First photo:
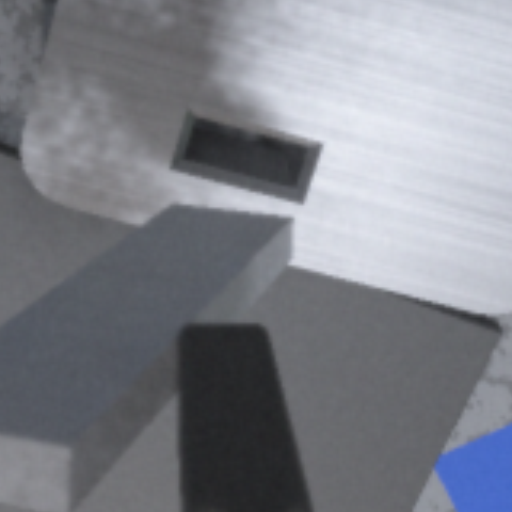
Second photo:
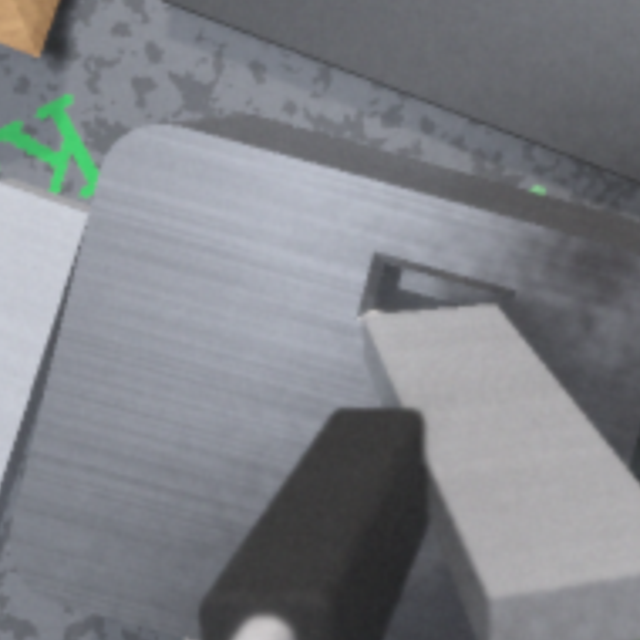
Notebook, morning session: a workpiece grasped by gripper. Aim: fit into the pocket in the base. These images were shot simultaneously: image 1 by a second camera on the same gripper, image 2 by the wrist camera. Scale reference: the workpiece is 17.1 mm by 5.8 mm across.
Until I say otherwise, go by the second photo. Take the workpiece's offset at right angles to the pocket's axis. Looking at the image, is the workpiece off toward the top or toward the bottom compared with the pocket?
It's off toward the top of the image.
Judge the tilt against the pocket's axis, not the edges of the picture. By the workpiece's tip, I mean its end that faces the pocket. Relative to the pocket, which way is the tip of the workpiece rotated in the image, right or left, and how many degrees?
Left, 20.4 degrees
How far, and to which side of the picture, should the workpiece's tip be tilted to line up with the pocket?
20.4° to the right
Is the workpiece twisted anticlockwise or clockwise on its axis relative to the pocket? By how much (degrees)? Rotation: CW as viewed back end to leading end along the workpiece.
anticlockwise, 15.6°
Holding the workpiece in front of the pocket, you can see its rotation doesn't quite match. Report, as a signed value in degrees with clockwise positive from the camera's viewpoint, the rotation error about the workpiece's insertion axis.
-15.6 degrees
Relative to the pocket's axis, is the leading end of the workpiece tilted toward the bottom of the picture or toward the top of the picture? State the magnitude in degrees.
up, 6.1°
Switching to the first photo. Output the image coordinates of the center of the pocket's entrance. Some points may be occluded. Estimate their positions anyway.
(246, 156)
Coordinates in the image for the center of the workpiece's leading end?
(231, 230)
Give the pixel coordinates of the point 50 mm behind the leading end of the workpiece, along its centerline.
(84, 362)
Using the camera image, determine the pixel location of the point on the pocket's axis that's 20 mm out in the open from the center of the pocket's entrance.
(257, 202)
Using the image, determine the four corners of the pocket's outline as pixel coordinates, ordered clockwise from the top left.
(195, 119), (310, 150), (296, 192), (182, 162)
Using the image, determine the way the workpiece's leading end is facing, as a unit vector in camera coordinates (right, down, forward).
[0.35, -0.14, 0.93]
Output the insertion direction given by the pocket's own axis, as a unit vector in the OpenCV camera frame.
[0.00, -0.26, 0.96]
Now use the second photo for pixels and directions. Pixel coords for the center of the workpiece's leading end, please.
(430, 331)
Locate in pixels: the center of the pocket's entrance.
(435, 304)
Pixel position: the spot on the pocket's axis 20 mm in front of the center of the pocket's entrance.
(409, 333)
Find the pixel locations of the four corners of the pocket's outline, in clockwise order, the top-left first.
(382, 265), (502, 298), (489, 344), (369, 311)
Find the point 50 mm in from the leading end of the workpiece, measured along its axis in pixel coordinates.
(526, 492)
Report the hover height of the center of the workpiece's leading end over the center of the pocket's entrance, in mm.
26.3 mm
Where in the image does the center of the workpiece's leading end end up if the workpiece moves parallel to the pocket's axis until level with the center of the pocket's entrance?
(462, 294)
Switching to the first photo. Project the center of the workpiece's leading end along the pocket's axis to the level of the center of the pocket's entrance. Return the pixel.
(220, 166)
